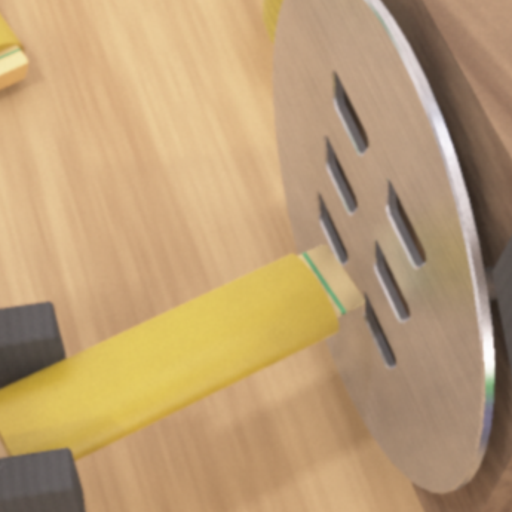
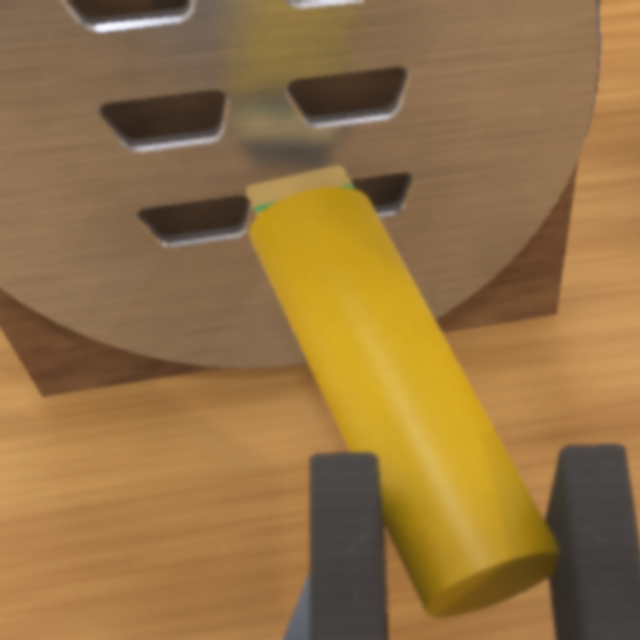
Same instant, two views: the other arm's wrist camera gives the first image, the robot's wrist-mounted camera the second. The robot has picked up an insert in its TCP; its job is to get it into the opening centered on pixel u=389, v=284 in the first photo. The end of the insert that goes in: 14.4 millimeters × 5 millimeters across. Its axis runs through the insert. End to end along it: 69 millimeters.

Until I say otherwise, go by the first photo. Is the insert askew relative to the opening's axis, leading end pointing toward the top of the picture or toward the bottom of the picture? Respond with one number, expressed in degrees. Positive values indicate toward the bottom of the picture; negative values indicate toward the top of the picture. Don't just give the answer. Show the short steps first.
Leading end at (343, 278)
50 mm back along its center line: (103, 393)
If it were straight, that would be at (84, 352)
The difference has a component of 45.1 px toward the bottom of the picture
At about 5.64 px/mm, that's 45.1 / 5.64 = 8.0 mm
Its tail end leans asin(8.0 / 50) = 9° that way, so its leading end points toward the top of the picture
Final answer: -9
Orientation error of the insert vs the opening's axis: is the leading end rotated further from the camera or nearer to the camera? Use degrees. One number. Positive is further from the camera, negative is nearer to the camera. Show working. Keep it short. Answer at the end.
If it were straight, the insert would be seen about 74° from end-on
It's seen about 68° from end-on
Its tail end leans 74 - 68 = 6° nearer to the camera, so its leading end points further from the camera
Final answer: 6
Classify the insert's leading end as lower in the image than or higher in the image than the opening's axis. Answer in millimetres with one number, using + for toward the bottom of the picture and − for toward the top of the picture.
-3.2
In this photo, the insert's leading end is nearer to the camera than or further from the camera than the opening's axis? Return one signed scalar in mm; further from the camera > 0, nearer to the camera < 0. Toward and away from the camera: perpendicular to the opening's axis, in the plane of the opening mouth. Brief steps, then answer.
The first photo: leading end at (343, 278), opening at (389, 284)
The second photo: leading end at (295, 189), opening at (349, 98)
Let g be the gap along the axis, d the offset away from the first photo's camera, and s the offset downward in the first photo
s ≈ -3.2 mm
In the first photo it looks 7.8 mm out along the axis: 0.95 g + 0.31 d = 7.8
In the second photo it looks -10.8 mm across the axis (right is positive): -0.61 d + 0.79 s = -10.8
Solving: g = 3.8 mm, d = 13.6 mm
Final answer: 13.6
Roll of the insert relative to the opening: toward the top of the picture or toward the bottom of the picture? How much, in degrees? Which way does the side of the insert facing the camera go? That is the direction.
Down, 3 degrees
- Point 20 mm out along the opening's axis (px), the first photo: (282, 315)
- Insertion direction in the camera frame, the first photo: [0.95, -0.28, 0.15]
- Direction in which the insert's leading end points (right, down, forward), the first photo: [0.87, -0.43, 0.24]
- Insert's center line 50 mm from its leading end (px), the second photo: (431, 458)
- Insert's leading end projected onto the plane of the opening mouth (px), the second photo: (291, 170)
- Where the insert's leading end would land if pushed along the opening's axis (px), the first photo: (362, 273)
